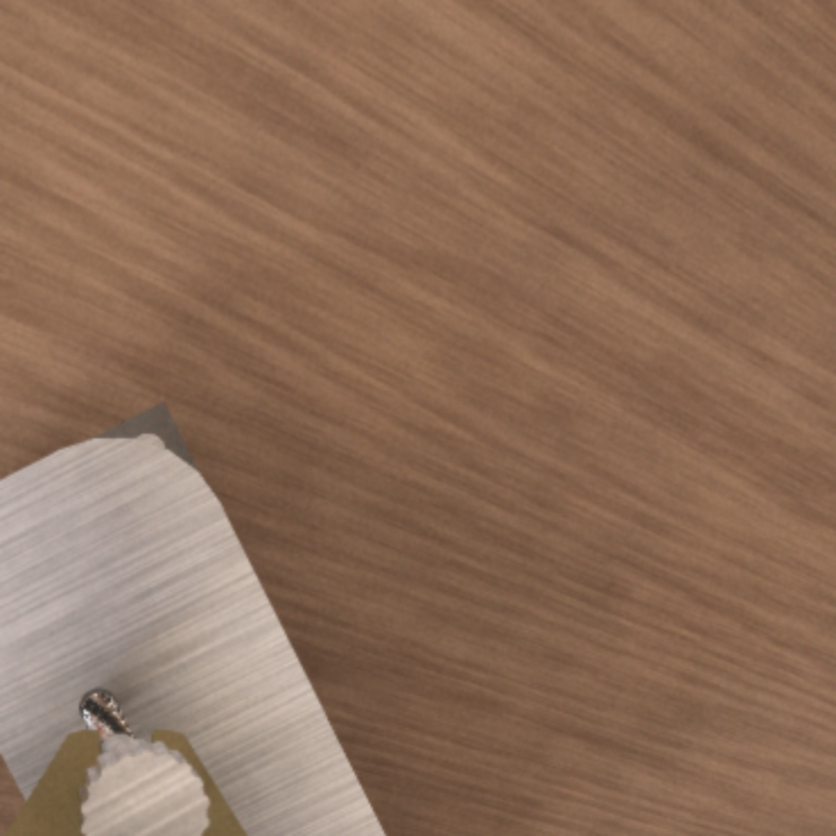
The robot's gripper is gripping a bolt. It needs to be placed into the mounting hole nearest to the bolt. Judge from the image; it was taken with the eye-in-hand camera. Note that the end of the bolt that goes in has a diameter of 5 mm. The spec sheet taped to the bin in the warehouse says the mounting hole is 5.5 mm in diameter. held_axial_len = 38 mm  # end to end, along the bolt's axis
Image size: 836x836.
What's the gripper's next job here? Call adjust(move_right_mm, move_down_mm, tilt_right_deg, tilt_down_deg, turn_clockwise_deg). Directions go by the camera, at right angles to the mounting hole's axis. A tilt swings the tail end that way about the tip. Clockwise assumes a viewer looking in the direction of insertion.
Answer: adjust(-0.1, -0.2, -8, 0, 0)
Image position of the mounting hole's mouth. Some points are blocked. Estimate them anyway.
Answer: (98, 707)
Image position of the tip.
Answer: (99, 709)
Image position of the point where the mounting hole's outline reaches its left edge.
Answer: (79, 707)
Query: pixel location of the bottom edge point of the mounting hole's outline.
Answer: (98, 726)
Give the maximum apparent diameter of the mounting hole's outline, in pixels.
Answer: 39 px
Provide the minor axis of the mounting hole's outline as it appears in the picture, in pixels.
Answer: 38 px
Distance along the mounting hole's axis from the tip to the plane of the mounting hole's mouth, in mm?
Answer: Hard to tell when looking along the axis: probably 0 to 4 mm. A side view would settle it.
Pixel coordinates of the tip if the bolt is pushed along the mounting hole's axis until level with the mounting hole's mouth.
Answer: (99, 708)
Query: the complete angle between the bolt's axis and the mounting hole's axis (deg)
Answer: 8 deg
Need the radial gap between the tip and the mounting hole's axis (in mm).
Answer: 0.2 mm
